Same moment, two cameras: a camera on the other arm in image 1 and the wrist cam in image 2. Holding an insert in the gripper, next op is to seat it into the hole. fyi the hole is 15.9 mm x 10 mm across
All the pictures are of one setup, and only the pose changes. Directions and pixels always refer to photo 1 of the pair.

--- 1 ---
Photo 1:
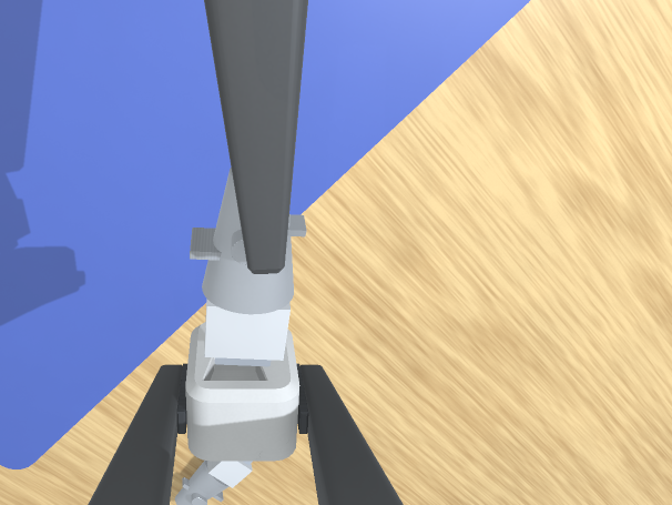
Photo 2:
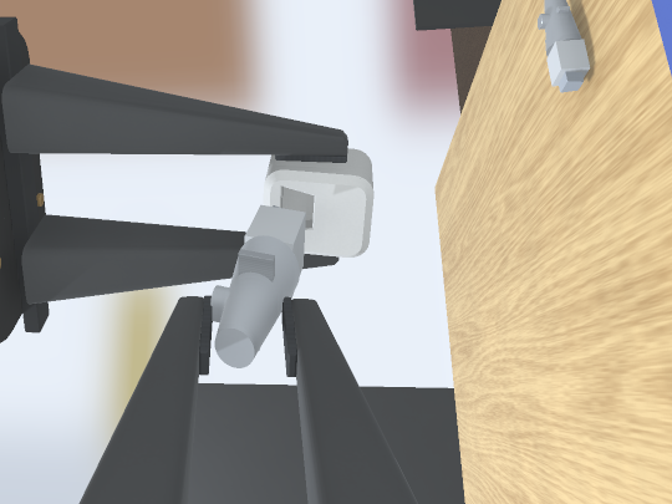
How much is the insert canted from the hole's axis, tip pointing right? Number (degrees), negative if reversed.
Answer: -3.2
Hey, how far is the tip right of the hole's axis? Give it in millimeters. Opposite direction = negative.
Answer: 2
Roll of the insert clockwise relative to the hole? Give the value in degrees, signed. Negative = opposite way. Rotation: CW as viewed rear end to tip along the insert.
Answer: 0.0
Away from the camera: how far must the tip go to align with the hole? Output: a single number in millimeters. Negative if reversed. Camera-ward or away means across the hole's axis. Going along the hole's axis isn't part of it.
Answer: 3
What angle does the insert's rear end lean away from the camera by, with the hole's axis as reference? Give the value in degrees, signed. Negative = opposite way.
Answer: -8.2
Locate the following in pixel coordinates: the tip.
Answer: [242, 353]

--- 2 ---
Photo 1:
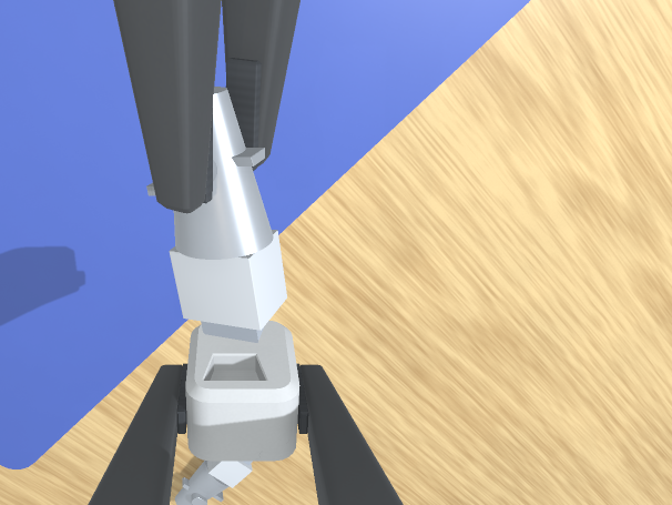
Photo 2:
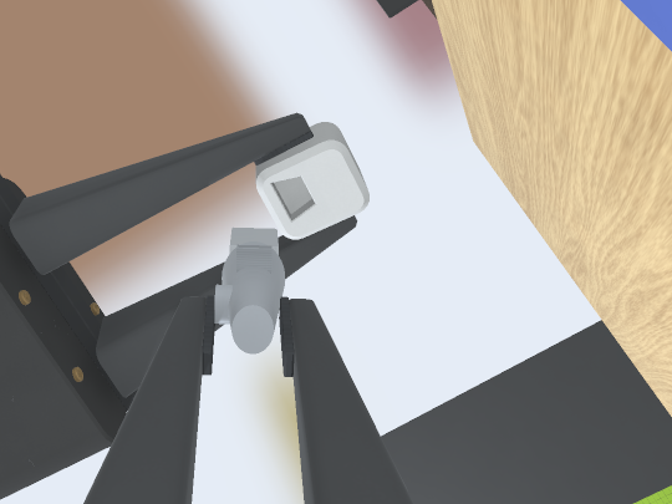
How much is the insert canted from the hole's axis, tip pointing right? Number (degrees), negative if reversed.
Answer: 9.0
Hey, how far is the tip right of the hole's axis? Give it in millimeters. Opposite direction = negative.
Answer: 1
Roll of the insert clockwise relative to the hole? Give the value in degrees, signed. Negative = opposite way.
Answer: 28.3
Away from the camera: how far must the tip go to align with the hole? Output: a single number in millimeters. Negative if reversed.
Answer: 16
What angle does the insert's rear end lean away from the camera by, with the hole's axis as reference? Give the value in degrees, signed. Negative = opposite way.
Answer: 3.9
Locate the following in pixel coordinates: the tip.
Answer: [239, 328]

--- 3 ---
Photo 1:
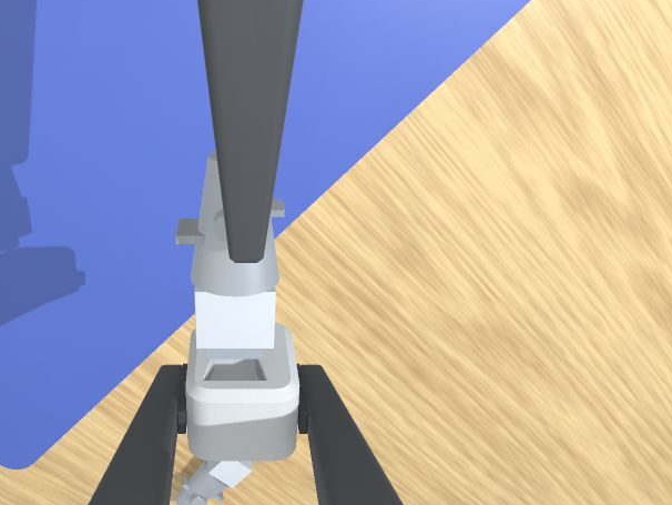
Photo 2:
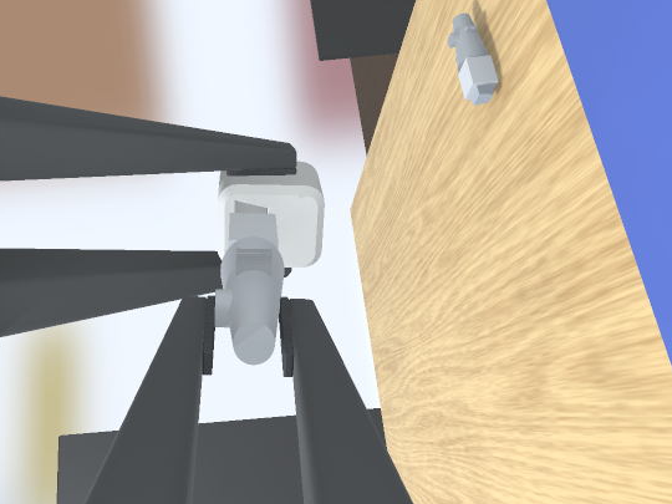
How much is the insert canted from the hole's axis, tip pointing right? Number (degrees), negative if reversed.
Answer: 0.0
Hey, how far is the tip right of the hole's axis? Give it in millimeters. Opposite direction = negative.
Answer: 0
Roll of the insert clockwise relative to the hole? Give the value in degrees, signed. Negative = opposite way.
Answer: 0.0
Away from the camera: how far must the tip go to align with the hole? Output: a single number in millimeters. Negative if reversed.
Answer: 0
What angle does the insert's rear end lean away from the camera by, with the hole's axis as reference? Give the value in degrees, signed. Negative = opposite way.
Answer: 0.0
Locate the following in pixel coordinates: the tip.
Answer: [234, 348]
